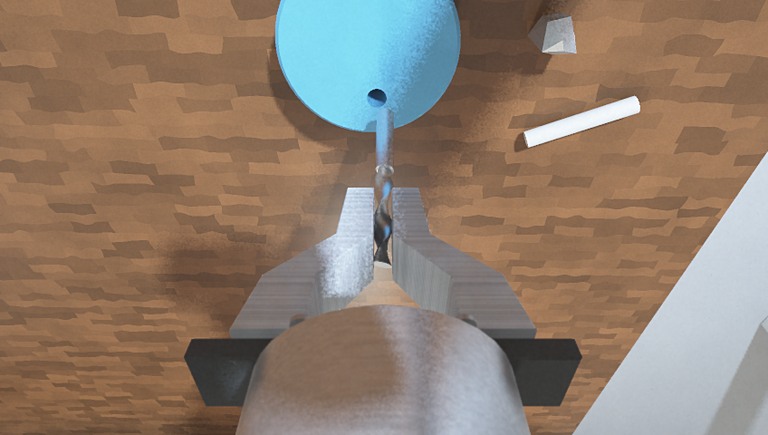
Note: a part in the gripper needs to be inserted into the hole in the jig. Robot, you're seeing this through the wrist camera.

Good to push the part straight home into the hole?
Not yet. Swing the part's tail end 14° towards the camera, pivoting on its leading end. Shift the part 4.0 mm left and 2.2 mm towards the camera. Then guide it straight in.
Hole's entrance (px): [376, 98]
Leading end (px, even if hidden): [385, 113]
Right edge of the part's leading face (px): [392, 114]
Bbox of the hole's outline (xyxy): [366, 88, 386, 107]
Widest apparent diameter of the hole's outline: 20 px
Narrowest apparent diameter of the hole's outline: 19 px
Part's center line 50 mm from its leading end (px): [383, 203]
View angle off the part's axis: 41°
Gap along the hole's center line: 10.8 mm
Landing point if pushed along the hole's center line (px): [385, 102]
